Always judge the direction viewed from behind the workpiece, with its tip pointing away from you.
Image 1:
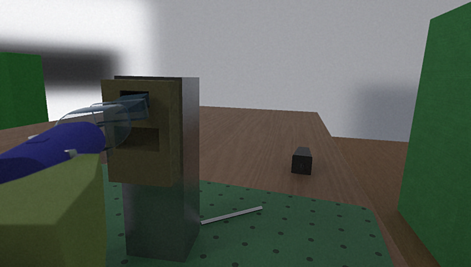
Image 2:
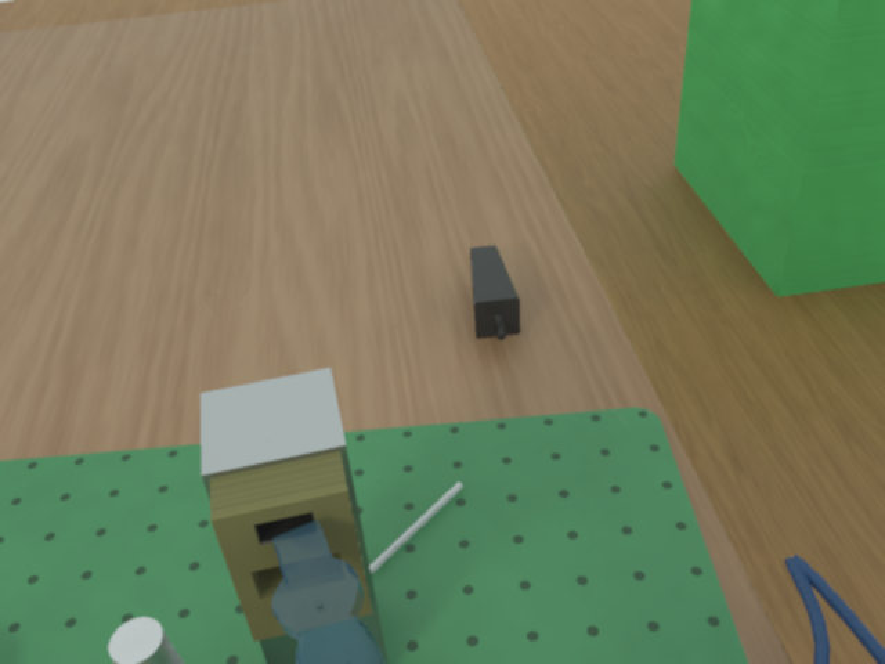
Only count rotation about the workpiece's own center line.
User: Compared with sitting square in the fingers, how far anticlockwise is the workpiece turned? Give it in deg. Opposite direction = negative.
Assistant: 5.5
